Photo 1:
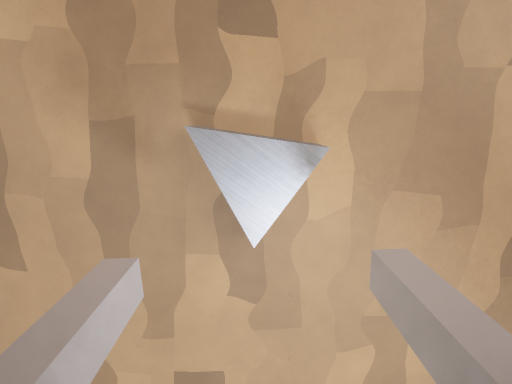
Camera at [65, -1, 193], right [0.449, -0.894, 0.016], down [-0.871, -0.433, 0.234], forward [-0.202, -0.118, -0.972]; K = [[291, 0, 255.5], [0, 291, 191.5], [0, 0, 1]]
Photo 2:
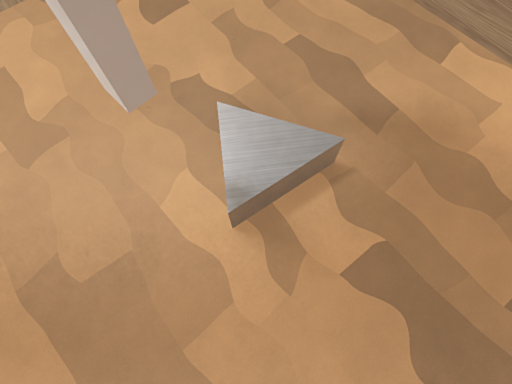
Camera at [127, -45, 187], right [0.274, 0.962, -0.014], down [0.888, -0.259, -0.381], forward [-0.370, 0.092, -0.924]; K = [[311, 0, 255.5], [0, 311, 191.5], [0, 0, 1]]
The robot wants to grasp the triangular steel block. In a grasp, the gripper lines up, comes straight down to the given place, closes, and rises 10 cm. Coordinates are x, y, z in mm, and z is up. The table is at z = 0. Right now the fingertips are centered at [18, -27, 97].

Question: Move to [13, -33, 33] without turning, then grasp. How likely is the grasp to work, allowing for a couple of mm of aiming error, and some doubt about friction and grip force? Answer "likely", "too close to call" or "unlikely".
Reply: unlikely

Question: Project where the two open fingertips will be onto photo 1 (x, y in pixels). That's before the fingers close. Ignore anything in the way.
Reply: [188, 230] and [331, 226]

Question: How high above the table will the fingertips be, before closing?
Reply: 33 mm

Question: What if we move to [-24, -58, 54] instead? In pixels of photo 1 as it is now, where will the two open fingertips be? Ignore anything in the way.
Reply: [195, 320] and [346, 315]

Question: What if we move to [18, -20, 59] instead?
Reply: [156, 230] and [326, 225]
